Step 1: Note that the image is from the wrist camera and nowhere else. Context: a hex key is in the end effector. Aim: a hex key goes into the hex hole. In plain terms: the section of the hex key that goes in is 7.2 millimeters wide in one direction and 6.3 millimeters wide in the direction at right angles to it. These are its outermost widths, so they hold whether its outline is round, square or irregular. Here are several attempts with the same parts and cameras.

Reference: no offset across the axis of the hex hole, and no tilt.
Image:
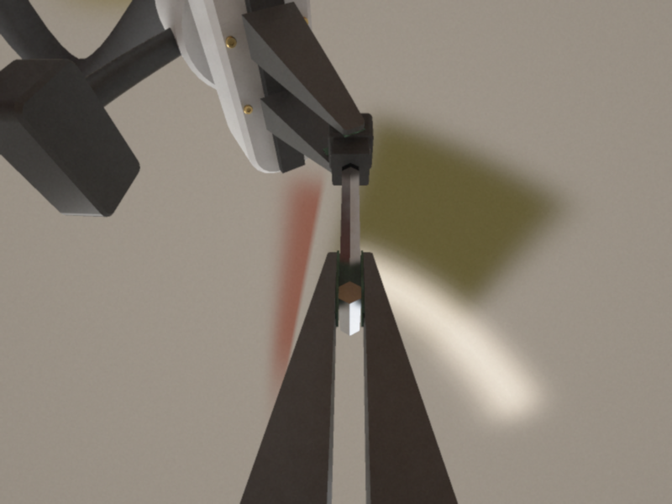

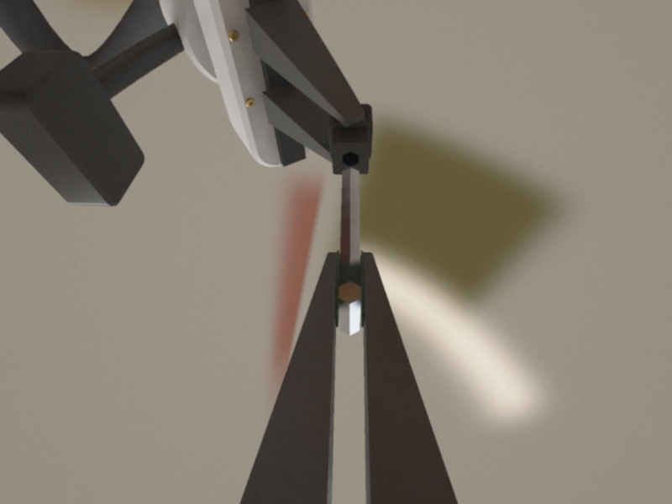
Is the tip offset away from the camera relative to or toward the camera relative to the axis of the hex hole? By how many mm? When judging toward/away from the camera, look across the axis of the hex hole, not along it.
0 mm
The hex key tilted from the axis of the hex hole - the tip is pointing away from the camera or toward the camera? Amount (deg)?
away, 0.1°
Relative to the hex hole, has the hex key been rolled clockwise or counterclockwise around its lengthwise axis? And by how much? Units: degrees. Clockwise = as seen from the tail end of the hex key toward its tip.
0.0°
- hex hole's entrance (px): [350, 159]
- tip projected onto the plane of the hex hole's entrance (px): [350, 159]
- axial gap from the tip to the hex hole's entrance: 8 mm

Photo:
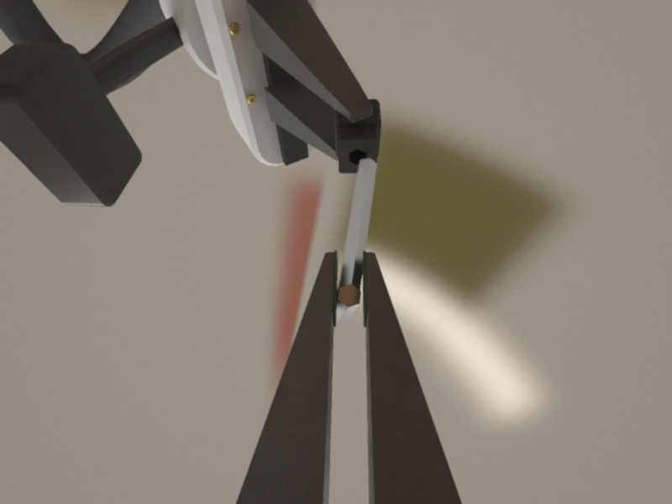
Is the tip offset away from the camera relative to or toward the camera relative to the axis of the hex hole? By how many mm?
0 mm
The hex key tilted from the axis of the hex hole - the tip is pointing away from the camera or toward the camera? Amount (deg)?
toward, 6.7°
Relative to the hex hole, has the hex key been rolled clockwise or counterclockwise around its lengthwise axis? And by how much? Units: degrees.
clockwise, 12.4°
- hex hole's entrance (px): [357, 157]
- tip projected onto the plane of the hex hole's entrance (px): [367, 156]
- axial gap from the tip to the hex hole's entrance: 4 mm

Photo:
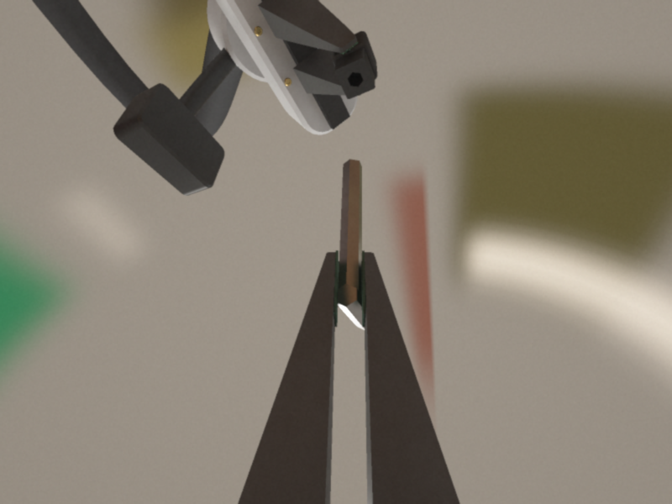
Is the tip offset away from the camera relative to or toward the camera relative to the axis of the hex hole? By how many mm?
away, 1 mm
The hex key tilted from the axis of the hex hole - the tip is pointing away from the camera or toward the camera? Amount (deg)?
toward, 6.1°
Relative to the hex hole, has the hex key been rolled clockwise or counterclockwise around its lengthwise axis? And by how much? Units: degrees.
clockwise, 6.4°
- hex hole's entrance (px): [355, 79]
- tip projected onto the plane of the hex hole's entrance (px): [352, 80]
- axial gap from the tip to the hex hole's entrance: 58 mm

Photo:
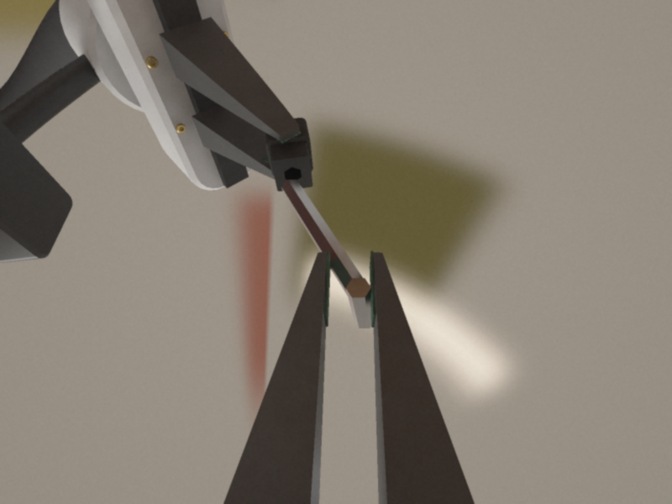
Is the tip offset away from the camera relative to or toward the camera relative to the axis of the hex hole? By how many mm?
toward, 1 mm
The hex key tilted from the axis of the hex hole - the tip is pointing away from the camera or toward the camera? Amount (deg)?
away, 1.7°
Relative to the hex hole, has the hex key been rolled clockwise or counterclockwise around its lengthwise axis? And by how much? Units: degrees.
counterclockwise, 6.9°
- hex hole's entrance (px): [292, 174]
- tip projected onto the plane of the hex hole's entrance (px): [288, 173]
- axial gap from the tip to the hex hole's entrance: 7 mm

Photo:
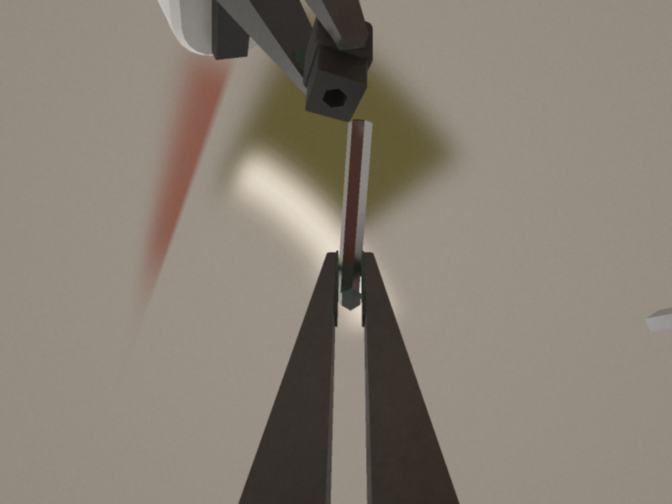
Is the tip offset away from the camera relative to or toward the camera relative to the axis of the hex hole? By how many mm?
away, 3 mm
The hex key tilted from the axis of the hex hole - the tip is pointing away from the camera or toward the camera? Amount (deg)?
toward, 31.1°
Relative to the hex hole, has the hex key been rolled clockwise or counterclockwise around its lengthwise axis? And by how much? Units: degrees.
counterclockwise, 0.2°
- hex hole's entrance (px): [334, 98]
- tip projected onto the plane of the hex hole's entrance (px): [360, 107]
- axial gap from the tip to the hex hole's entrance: 5 mm

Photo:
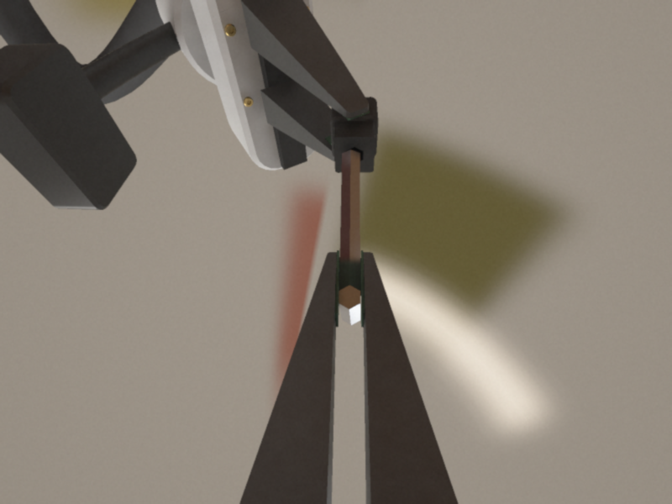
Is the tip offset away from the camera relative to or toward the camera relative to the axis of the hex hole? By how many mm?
toward, 1 mm
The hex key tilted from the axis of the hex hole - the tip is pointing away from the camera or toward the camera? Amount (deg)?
toward, 14.3°
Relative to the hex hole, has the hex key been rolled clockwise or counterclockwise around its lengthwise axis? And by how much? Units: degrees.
counterclockwise, 0.8°
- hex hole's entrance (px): [354, 155]
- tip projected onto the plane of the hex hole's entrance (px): [350, 152]
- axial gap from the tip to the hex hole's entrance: 1 mm

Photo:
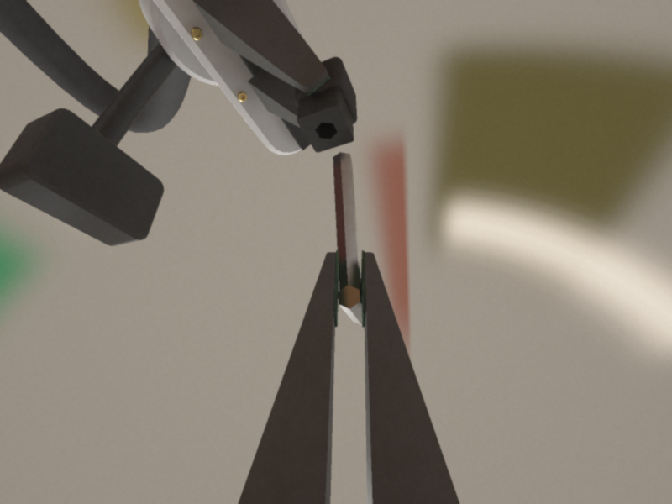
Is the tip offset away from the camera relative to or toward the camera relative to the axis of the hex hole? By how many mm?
away, 12 mm
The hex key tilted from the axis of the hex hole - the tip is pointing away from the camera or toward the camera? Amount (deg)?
toward, 5.6°
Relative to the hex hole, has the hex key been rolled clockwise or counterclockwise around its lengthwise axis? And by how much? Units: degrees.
clockwise, 8.8°
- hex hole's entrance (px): [326, 130]
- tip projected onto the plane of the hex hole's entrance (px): [342, 156]
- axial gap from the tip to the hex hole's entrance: 0 mm
